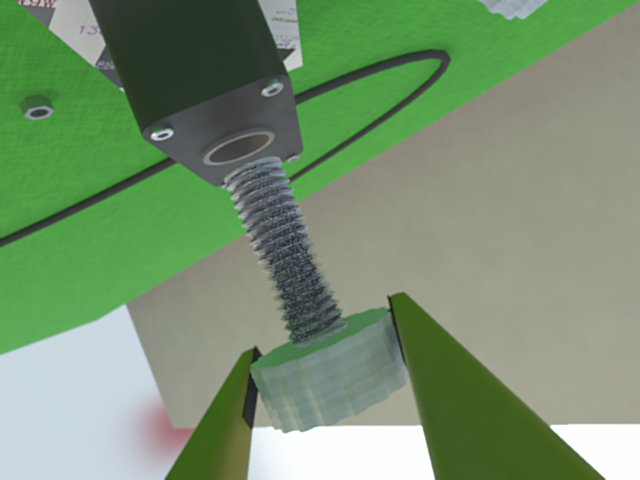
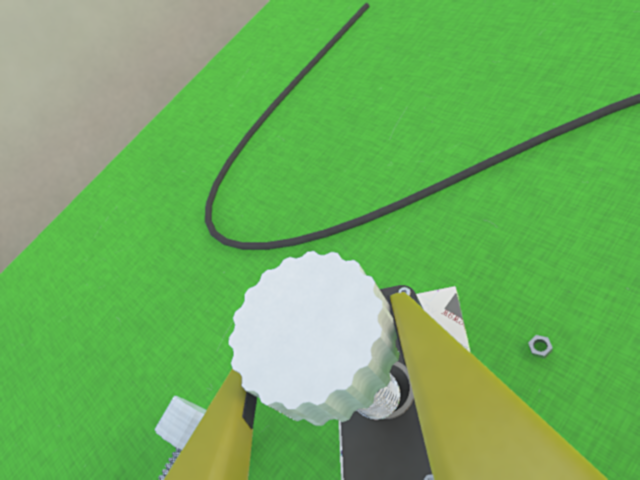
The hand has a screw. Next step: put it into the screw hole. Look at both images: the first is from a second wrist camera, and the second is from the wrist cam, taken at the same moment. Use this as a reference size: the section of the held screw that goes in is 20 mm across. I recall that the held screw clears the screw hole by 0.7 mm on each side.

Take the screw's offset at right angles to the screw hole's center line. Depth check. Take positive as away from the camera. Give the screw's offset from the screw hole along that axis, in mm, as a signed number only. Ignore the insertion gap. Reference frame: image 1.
-5.5
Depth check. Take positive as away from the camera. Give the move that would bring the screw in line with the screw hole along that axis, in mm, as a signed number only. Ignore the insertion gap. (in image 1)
+5.5
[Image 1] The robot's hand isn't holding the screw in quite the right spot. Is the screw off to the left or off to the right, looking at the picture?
It's off to the right.
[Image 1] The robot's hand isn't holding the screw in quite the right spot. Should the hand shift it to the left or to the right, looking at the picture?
It should shift it to the left.
